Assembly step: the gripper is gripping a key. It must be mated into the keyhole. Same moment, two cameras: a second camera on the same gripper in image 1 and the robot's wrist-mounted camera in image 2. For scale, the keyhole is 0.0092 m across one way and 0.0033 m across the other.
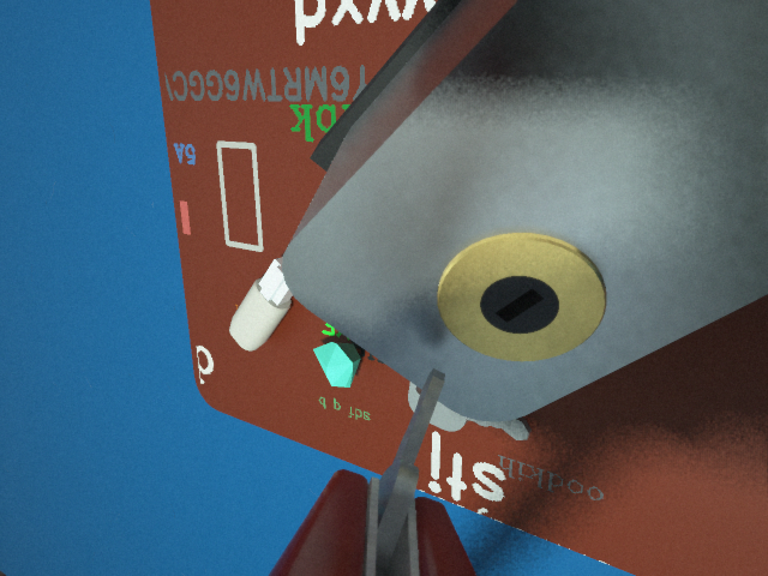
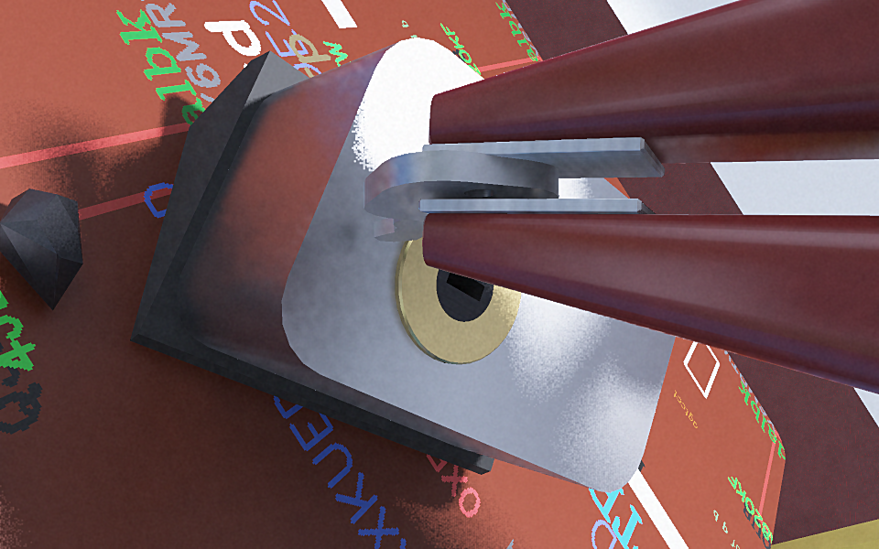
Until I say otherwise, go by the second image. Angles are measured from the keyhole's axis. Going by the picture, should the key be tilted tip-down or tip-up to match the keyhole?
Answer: tip-up
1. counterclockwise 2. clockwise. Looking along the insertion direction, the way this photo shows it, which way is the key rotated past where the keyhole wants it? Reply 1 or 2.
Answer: 1
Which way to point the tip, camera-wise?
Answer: Toward the camera.
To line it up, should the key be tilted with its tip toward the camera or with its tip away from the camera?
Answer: Tilt it 17° with its tip toward the camera.
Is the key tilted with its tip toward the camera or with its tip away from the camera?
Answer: It's tilted 17° with its tip away from the camera.
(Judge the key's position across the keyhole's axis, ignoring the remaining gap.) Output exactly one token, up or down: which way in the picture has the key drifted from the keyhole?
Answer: up
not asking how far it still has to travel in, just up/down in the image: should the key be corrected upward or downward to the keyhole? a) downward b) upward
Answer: a
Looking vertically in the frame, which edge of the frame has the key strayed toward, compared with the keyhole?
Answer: The top edge
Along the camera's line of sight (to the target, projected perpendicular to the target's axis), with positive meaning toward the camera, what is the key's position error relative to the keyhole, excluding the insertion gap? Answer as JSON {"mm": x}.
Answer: {"mm": 20.6}
